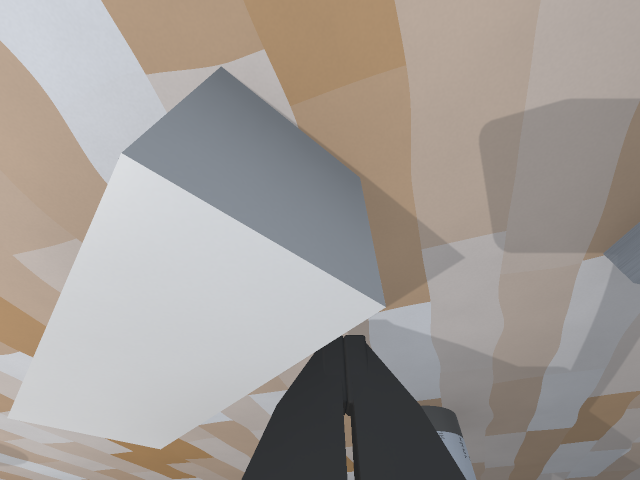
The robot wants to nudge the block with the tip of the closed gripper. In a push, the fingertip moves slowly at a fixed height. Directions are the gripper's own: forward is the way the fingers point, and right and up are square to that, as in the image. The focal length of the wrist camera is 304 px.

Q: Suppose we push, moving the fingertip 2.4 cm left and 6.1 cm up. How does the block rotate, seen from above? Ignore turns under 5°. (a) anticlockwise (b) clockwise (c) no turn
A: a

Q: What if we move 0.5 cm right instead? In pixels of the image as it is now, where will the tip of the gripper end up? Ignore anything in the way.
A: (354, 343)

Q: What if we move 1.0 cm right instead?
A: (366, 343)

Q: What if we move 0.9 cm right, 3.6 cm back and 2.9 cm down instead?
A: (367, 470)

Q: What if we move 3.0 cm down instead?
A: (339, 377)

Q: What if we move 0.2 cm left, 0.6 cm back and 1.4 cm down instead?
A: (337, 372)
